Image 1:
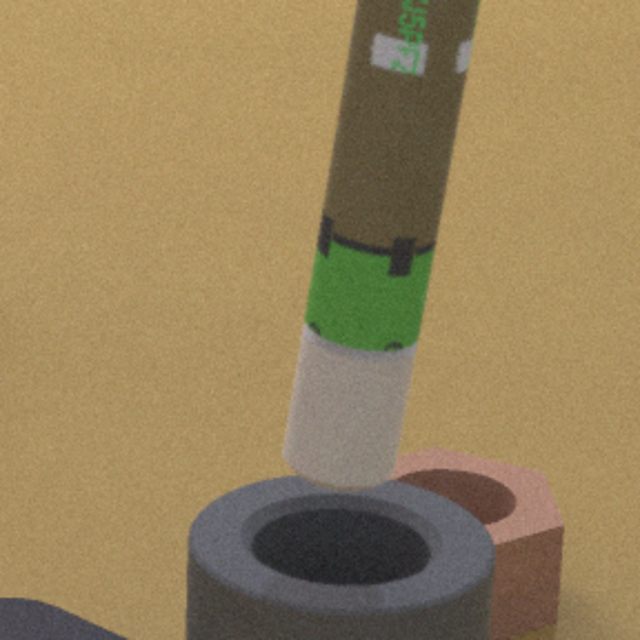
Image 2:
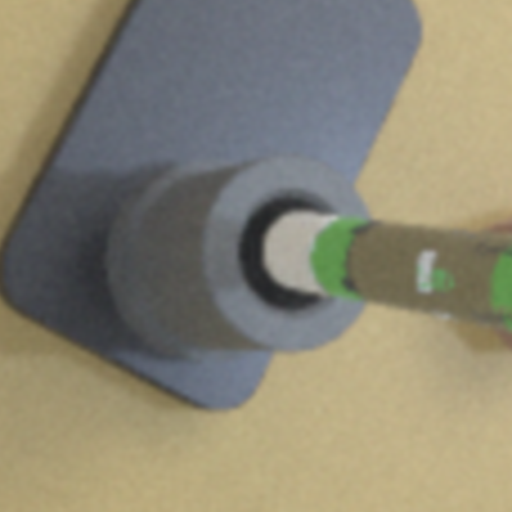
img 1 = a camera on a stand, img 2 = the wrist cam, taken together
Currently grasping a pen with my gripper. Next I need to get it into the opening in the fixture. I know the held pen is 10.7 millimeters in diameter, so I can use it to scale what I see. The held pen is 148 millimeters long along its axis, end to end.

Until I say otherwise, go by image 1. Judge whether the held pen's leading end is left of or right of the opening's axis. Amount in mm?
Left, 1 mm
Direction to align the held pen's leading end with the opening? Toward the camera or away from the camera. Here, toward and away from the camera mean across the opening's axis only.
Away
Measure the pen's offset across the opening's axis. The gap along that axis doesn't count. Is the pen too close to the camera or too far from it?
Too close
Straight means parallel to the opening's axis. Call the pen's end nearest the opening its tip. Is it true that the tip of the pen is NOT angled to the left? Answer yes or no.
no
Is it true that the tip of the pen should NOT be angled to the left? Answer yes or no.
yes
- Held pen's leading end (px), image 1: (336, 470)
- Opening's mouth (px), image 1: (341, 538)
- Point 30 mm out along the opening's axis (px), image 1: (355, 247)
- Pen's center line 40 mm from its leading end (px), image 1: (406, 69)
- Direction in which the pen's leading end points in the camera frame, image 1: [-0.13, 0.93, 0.35]
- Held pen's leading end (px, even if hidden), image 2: (295, 249)
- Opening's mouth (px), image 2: (294, 253)
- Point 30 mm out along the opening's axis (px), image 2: (396, 243)
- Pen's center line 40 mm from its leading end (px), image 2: (448, 273)
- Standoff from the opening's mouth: 9 mm
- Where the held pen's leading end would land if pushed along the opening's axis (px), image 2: (266, 252)
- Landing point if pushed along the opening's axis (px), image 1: (332, 558)
